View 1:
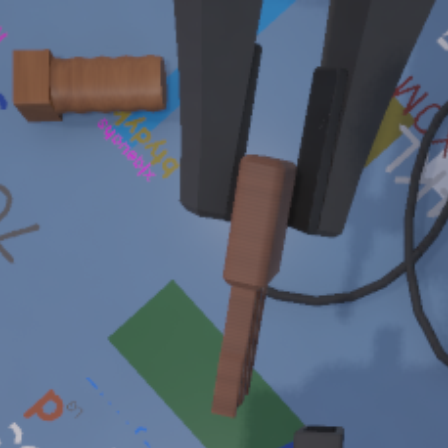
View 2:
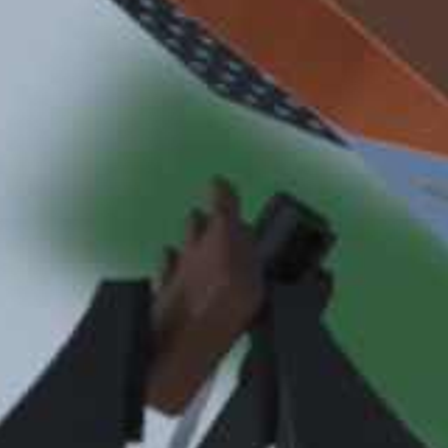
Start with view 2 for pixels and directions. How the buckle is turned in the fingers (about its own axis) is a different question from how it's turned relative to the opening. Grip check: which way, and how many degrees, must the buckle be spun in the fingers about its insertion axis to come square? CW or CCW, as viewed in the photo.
CCW 31°
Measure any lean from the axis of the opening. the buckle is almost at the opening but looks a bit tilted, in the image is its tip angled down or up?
its tip is angled up.
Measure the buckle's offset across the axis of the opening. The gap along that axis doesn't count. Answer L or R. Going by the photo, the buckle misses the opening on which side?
L
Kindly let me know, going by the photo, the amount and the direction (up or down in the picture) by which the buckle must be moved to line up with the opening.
Down, 10.1 mm
